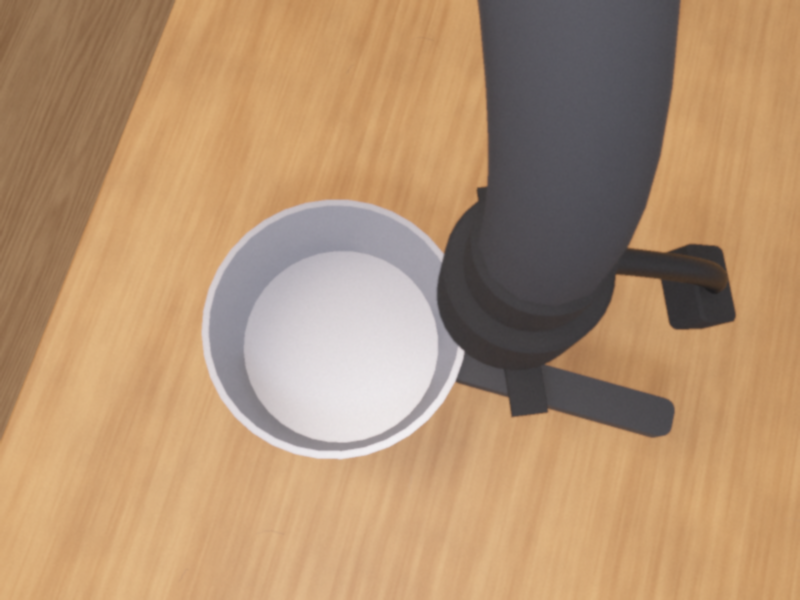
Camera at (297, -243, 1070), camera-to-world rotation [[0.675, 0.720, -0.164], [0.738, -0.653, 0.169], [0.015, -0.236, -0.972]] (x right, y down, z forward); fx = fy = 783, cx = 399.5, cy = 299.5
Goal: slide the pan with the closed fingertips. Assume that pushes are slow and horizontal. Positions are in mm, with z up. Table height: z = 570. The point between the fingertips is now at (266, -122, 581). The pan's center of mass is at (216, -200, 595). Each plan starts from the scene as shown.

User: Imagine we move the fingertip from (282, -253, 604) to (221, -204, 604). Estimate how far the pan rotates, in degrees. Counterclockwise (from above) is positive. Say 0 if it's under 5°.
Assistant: 0

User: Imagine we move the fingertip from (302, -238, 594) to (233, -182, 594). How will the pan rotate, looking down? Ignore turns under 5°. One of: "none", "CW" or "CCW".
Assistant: CCW
